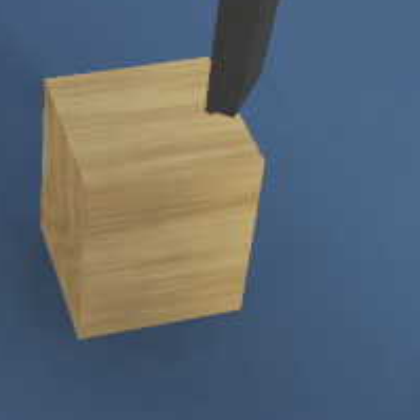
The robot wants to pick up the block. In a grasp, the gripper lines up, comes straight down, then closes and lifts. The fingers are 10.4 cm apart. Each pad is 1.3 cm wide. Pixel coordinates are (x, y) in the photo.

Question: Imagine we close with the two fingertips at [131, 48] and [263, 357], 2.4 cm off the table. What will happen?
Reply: It's held firmly, and lifts cleanly.
